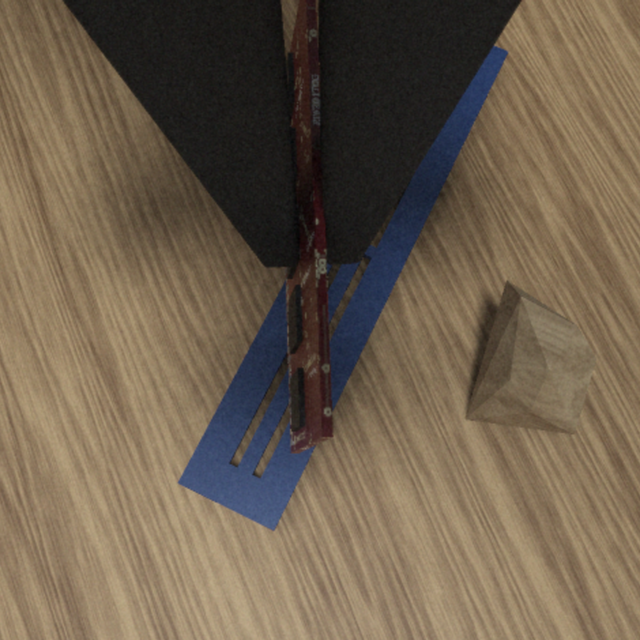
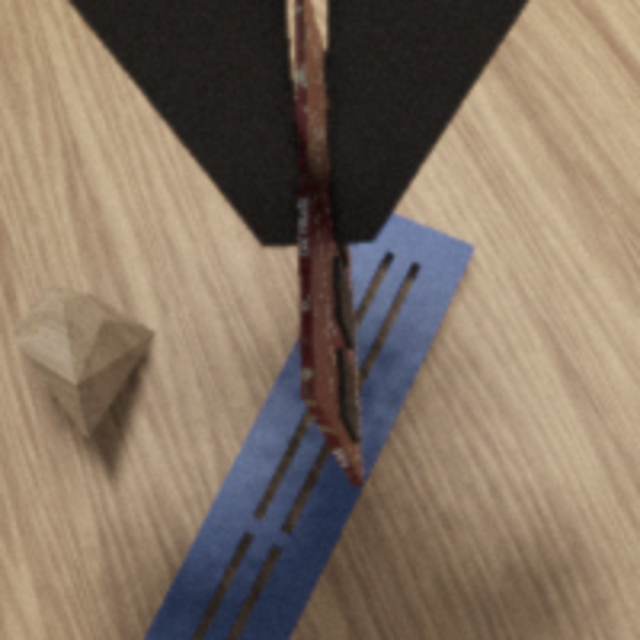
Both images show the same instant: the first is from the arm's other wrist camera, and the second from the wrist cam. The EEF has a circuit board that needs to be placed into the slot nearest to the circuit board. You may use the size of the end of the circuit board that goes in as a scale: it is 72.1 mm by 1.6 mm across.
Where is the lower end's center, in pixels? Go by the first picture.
(289, 272)

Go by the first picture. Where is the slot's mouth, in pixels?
(292, 351)

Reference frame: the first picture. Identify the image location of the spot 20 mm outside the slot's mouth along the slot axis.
(291, 326)

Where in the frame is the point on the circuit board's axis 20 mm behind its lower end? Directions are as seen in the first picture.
(303, 232)

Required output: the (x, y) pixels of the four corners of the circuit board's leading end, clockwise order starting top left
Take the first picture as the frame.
(280, 110), (288, 111), (298, 445), (290, 445)

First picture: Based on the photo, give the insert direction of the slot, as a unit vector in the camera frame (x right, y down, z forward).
[-0.02, 0.22, 0.97]

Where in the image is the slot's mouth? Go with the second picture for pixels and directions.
(354, 390)

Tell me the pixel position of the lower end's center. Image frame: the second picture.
(347, 275)

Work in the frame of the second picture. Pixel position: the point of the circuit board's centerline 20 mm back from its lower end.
(324, 205)

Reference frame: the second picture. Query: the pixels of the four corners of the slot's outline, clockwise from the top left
(411, 263), (421, 267), (291, 532), (281, 527)

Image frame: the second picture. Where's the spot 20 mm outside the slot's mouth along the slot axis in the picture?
(353, 361)

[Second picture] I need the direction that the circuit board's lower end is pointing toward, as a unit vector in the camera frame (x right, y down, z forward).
[0.20, 0.35, 0.91]

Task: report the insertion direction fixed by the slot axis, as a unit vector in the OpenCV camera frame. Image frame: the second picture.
[0.06, 0.27, 0.96]

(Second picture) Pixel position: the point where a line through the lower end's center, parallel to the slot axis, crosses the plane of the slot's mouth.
(353, 382)

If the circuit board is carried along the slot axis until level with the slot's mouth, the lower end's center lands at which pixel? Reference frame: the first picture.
(292, 358)

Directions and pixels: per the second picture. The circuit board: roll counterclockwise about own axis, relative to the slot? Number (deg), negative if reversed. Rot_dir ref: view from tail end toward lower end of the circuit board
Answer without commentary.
28

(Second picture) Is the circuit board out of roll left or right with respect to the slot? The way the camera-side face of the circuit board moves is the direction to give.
Right

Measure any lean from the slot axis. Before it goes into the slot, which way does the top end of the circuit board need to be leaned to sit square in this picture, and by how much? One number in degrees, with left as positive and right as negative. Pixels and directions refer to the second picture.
-8°

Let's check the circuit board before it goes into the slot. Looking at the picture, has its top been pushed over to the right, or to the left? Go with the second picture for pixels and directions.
Left

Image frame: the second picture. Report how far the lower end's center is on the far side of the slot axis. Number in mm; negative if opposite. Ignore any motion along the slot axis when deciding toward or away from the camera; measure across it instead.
2.0

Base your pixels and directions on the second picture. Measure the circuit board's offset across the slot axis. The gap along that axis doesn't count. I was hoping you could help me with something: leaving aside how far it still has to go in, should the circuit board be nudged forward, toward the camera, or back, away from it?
forward

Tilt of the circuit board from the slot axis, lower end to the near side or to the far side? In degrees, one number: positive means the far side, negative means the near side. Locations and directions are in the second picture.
-6
